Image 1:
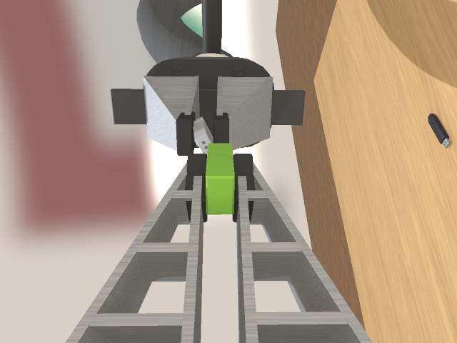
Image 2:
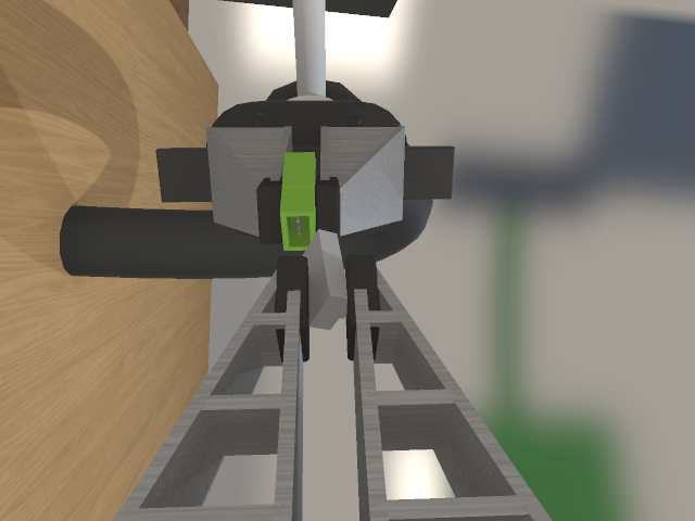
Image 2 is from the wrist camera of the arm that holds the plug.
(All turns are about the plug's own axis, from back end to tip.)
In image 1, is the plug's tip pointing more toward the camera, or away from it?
toward

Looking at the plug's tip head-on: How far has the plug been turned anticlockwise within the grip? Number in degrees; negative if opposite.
25.9

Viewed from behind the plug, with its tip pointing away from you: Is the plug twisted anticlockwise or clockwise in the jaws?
clockwise

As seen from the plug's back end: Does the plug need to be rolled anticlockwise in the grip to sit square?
yes
